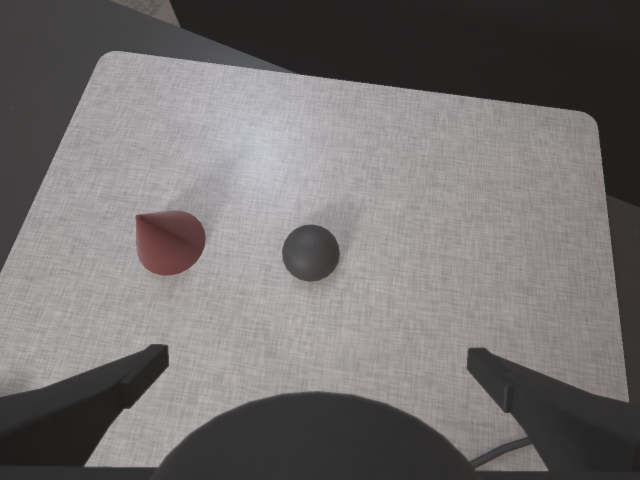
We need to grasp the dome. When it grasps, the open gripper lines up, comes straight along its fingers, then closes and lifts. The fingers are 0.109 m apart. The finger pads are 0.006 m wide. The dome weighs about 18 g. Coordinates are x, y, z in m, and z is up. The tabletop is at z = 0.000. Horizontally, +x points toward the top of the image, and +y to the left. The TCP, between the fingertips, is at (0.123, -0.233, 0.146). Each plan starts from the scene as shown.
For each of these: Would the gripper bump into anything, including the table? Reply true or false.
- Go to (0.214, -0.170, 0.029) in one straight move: true
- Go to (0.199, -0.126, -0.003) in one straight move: true
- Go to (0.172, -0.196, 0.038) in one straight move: false
